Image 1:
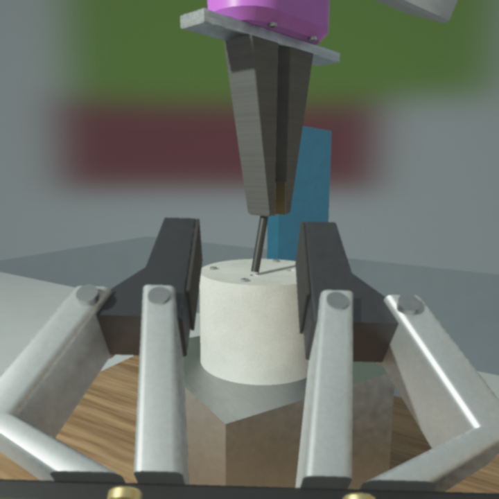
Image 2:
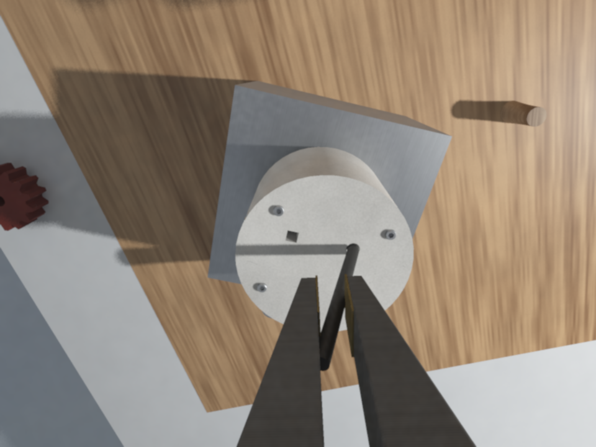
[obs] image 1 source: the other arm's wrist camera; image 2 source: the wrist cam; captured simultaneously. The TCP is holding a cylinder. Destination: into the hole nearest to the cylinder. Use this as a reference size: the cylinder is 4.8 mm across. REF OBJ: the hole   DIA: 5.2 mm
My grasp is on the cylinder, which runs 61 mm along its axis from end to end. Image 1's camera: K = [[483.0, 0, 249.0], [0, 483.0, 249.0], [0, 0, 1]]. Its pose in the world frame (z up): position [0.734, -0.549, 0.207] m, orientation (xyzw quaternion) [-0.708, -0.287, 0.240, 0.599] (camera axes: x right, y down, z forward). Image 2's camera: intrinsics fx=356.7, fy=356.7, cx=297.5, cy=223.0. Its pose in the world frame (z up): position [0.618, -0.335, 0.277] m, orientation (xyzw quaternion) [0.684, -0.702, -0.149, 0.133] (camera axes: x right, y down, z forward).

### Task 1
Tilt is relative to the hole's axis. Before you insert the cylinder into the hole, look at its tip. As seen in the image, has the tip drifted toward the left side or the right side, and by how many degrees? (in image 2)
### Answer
The right side, 15 degrees
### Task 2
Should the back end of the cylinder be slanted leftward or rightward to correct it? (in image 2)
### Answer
It should be slanted rightward.
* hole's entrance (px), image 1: (254, 275)
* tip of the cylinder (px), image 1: (254, 272)
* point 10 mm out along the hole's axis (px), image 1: (254, 257)
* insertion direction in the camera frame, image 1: [0.00, 0.99, 0.17]
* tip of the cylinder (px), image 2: (353, 251)
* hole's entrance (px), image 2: (352, 249)
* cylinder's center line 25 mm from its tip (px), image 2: (343, 285)
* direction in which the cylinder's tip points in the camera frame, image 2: [0.27, -0.40, 0.87]
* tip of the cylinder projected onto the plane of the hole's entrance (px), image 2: (352, 249)
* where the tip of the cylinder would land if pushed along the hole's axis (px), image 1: (254, 274)
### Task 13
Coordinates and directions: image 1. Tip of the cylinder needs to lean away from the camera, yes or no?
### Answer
Yes
